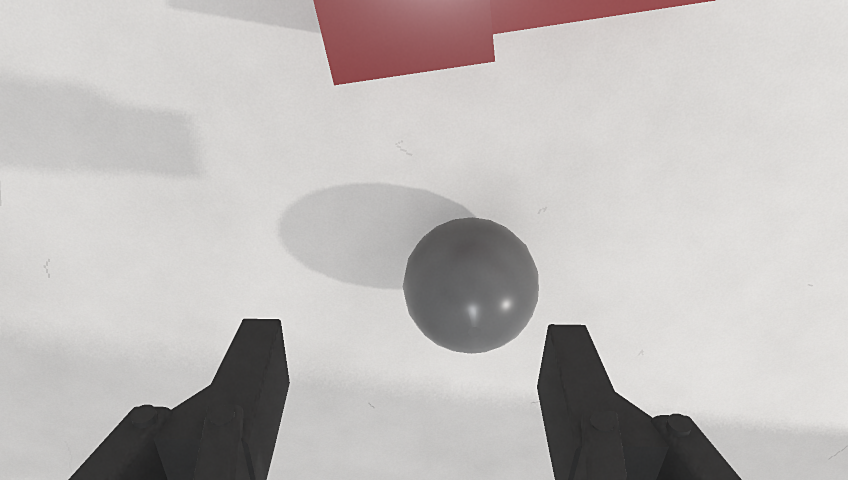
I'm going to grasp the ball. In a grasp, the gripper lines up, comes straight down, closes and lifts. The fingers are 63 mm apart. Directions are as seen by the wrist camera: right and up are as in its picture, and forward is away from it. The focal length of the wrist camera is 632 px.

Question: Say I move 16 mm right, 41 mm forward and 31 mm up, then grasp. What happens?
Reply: It slips out as the fingers close.

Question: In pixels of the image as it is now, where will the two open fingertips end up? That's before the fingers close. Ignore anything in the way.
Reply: (367, 230) and (569, 234)

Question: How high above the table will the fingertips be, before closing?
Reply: 33 mm

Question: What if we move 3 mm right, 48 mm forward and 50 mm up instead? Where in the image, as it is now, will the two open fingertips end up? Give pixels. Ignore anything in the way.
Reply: (327, 171) and (523, 175)

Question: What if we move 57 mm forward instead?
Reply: (322, 322) and (510, 326)
